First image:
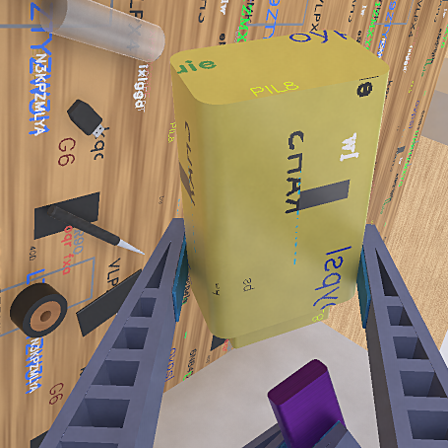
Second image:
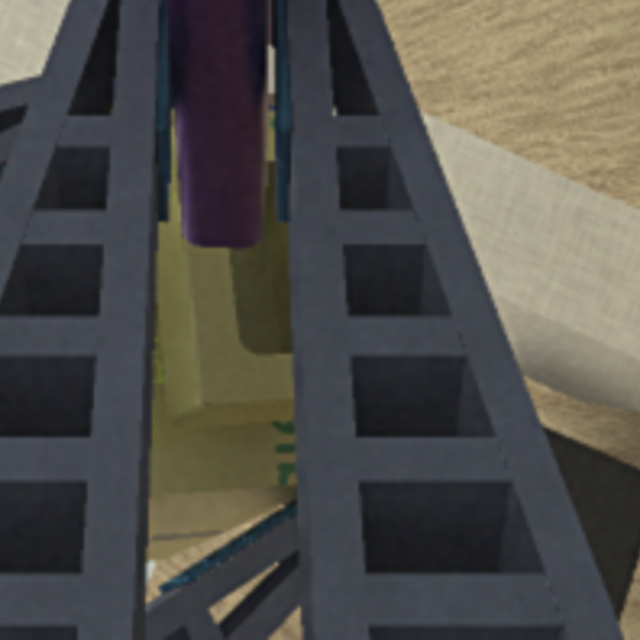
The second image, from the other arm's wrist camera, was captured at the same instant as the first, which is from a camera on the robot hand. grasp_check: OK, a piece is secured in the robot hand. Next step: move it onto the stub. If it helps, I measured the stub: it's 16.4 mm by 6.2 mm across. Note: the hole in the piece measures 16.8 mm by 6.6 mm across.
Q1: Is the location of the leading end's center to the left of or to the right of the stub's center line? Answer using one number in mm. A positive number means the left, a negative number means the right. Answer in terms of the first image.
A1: 0.4

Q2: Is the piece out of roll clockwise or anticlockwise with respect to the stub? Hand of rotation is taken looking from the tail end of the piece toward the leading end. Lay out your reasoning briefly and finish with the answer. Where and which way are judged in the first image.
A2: Across its leading end, its midline runs from [222, 327] to [316, 297]
Matched to the stub, that would run from [227, 334] to [311, 291]
So it's rolled about 11° clockwise
Answer: clockwise

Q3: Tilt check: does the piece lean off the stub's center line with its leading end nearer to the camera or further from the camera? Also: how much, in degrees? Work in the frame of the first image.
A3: 15 degrees further

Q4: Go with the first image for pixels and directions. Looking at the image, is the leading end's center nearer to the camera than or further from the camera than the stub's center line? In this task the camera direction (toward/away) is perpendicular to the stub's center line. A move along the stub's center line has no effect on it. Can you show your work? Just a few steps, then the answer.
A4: The first image: leading end at [271, 312], stub at [297, 381]
The second image: leading end at [265, 255], stub at [227, 149]
Let g be the gap along the axis, d the offset away from the first image's camera, and s the offset to the right in the first image
s ≈ -0.4 mm
In the first image it looks 17.0 mm out along the axis: 0.73 g + 0.68 d = 17.0
In the second image it looks 3.1 mm across the axis (right is positive): 0.96 d - 0.3 s = 3.1
Solving: g = 20.4 mm, d = 3.1 mm
Answer: further

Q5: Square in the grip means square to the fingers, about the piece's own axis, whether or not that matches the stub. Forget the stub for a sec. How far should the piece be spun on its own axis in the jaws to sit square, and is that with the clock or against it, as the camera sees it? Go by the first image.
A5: 25 degrees with the clock

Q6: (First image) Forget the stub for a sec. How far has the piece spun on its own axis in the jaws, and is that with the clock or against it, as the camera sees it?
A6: 25 degrees against the clock

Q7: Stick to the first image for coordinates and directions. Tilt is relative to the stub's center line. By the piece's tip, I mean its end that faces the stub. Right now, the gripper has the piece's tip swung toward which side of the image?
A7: Left
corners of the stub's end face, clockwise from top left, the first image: [264, 394], [315, 357], [330, 368], [278, 407]
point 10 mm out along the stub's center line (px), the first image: [286, 351]
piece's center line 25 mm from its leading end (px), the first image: [273, 233]
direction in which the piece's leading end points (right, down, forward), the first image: [-0.01, 0.81, 0.59]
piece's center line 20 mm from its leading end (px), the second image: [198, 309]
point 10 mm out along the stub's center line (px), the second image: [228, 207]
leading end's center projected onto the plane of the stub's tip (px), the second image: [266, 142]
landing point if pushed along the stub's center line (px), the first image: [293, 373]

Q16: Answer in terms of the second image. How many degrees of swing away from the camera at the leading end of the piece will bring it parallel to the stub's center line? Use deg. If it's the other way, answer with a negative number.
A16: 9
